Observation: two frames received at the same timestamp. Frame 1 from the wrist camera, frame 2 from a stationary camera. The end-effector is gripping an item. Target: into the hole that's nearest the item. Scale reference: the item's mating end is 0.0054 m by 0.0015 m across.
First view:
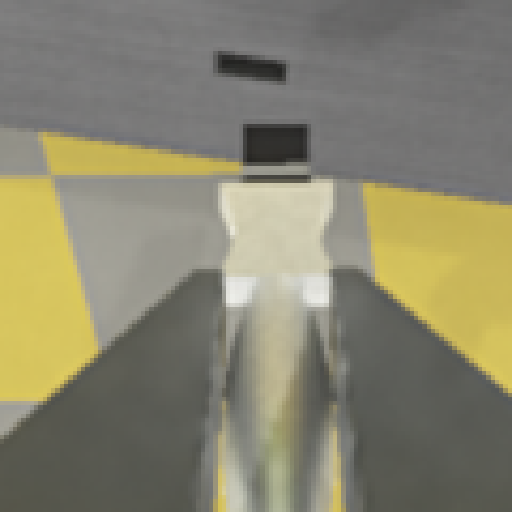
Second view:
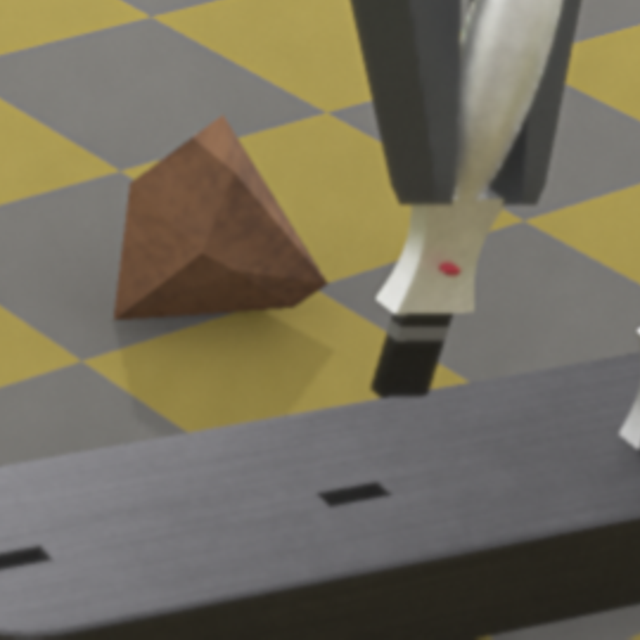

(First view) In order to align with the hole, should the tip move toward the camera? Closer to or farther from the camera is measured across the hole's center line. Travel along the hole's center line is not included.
No

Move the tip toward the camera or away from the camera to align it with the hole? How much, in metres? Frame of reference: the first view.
Away, 0.0014 m

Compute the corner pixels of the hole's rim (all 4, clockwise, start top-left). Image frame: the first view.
(216, 52), (286, 62), (284, 83), (215, 73)

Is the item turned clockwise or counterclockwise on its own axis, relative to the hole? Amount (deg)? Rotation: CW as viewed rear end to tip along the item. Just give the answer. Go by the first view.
Counterclockwise, 4°

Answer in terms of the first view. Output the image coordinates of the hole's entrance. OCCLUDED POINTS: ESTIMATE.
(250, 68)

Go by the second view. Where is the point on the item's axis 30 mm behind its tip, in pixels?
(494, 77)

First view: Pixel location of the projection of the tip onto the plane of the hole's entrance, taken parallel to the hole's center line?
(294, 67)

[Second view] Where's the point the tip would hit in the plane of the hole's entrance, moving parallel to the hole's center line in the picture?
(386, 482)

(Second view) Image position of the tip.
(398, 393)

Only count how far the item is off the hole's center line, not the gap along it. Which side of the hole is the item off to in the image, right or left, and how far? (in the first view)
Right, 3.5 mm

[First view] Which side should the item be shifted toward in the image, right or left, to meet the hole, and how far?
Left, 3.5 mm

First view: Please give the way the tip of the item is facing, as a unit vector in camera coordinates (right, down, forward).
[-0.04, -0.58, 0.81]

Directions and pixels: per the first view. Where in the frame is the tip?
(275, 130)

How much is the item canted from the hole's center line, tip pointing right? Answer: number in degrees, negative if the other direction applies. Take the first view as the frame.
-10

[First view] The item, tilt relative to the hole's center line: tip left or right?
Left

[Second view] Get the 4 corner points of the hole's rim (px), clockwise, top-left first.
(317, 493), (377, 482), (390, 494), (330, 506)

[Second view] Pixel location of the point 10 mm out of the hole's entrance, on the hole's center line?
(367, 394)

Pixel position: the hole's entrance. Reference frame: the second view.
(354, 494)

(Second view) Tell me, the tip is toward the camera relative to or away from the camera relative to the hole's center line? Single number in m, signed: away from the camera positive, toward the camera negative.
0.0028
